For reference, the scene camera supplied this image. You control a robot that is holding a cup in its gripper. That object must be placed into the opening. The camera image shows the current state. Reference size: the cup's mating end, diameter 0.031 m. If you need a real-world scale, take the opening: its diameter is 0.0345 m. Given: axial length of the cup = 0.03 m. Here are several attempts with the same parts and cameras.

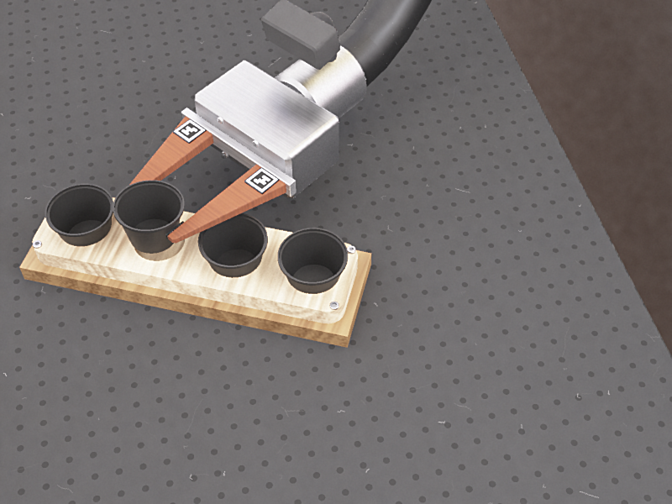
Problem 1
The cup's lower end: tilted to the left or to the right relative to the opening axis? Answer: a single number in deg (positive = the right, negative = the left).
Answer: -4
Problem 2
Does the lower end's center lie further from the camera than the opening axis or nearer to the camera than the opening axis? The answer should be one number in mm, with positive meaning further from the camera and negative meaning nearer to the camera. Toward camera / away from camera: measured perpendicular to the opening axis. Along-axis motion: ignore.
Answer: -1
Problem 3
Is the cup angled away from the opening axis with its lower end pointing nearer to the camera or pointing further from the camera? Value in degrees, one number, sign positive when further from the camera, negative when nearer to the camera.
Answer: -2
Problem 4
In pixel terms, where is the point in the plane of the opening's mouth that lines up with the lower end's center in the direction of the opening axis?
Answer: (154, 242)
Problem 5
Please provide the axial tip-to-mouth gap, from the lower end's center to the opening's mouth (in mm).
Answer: 7 mm

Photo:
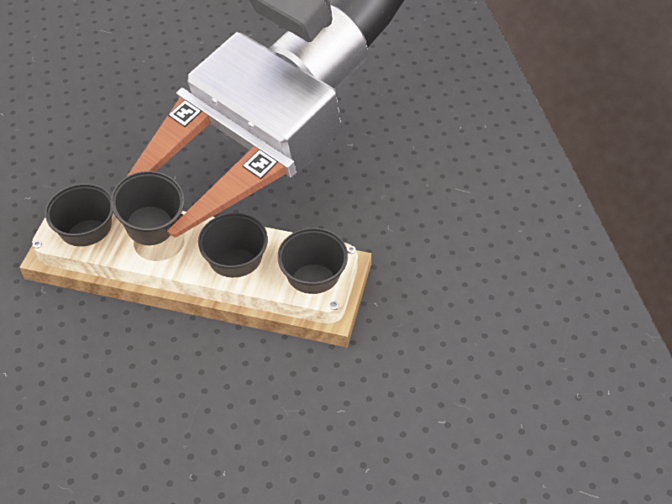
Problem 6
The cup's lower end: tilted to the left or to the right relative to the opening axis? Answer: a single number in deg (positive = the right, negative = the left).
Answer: -5
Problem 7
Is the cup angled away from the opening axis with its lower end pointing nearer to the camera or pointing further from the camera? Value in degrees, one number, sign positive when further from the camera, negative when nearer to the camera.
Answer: 8
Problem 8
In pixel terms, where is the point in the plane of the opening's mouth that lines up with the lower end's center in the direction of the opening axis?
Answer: (153, 241)
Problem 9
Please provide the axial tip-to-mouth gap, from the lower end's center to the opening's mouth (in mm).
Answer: 16 mm

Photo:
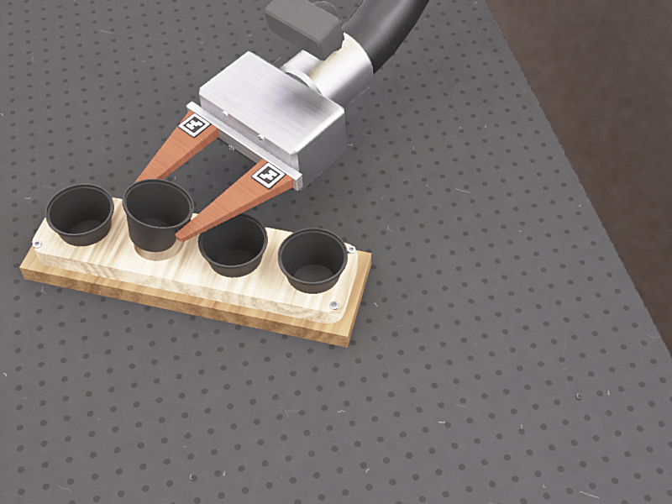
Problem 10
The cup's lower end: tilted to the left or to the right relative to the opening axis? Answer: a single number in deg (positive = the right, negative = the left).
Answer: -16
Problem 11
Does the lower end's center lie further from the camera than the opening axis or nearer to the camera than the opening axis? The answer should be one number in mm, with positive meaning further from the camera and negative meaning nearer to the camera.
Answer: -2
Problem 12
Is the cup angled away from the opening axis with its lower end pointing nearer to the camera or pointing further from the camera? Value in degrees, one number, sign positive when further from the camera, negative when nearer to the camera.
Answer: -2
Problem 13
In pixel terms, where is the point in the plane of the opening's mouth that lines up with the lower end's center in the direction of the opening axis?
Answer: (155, 244)
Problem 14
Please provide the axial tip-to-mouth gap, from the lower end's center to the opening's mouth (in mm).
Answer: 10 mm

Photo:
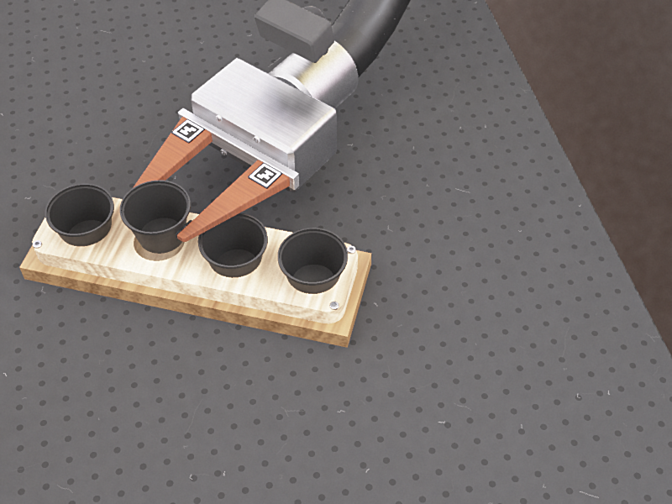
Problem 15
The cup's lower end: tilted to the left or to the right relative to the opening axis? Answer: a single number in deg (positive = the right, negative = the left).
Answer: 0
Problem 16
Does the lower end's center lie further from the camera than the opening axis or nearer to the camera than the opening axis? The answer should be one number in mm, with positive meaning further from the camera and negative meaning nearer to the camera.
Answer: 0
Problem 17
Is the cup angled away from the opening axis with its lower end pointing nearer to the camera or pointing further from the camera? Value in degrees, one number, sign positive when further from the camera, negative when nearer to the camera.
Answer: 0
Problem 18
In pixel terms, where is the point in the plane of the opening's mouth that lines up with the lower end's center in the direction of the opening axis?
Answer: (162, 239)
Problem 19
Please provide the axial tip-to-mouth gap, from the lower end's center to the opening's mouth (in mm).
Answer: 5 mm

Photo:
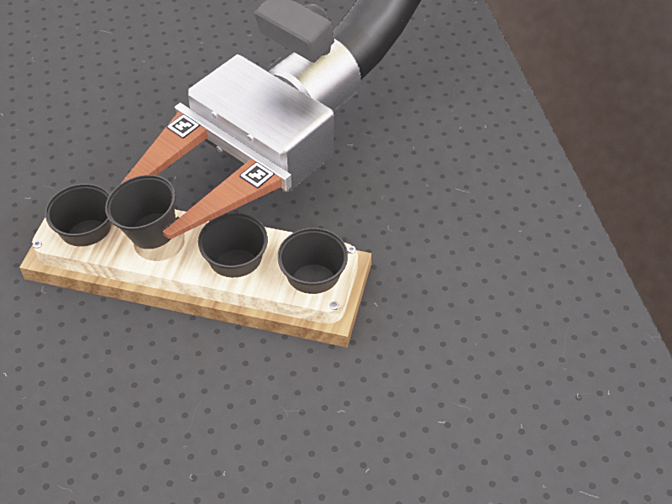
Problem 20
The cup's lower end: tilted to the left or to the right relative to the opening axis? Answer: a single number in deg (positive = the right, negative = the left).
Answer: 7
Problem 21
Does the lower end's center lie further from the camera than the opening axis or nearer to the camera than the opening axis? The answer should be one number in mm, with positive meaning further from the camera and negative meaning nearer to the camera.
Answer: -2
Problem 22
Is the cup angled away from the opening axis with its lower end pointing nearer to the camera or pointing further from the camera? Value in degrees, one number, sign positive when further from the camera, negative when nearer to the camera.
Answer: -3
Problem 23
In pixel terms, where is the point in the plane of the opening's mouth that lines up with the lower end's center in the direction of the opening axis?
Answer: (156, 244)
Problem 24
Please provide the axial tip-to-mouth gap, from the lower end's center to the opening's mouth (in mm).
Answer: 14 mm

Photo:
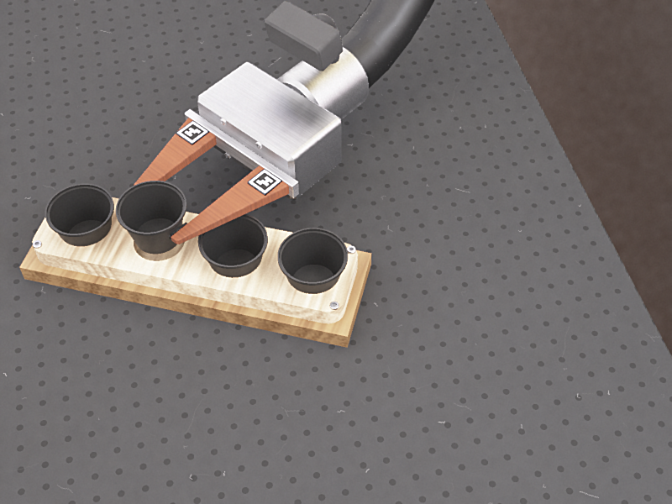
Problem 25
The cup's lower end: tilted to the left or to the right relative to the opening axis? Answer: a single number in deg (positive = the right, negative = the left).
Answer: 0
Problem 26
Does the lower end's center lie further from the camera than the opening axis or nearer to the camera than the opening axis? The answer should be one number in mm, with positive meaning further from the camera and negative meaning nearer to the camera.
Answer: 0
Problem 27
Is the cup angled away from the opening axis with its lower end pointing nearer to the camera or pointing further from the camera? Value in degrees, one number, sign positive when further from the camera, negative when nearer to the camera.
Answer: 0
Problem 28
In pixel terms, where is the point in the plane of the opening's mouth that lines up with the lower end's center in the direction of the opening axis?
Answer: (159, 240)
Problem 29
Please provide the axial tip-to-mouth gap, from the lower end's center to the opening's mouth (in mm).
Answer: 5 mm

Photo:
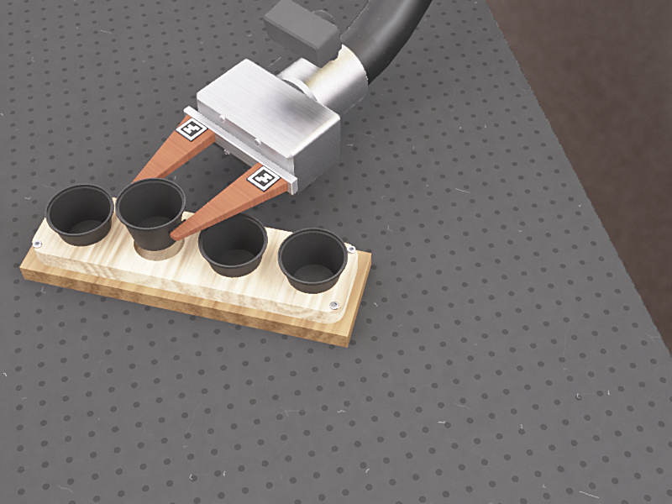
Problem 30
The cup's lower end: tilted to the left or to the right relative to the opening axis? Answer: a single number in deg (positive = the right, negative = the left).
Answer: -1
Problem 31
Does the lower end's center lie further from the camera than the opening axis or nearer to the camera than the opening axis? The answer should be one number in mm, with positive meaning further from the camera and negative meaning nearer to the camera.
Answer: 1
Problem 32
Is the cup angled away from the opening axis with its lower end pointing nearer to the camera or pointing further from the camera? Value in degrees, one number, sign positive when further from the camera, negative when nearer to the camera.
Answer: -2
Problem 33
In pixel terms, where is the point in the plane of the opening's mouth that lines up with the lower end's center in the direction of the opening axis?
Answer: (158, 239)
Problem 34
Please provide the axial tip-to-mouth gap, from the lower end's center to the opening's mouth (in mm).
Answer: 7 mm
